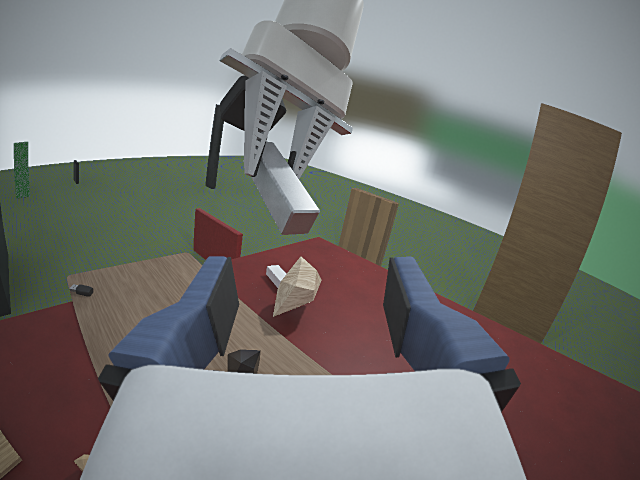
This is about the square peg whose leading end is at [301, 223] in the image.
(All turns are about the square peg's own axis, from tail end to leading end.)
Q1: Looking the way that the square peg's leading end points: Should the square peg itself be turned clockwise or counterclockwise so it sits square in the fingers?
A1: Counterclockwise
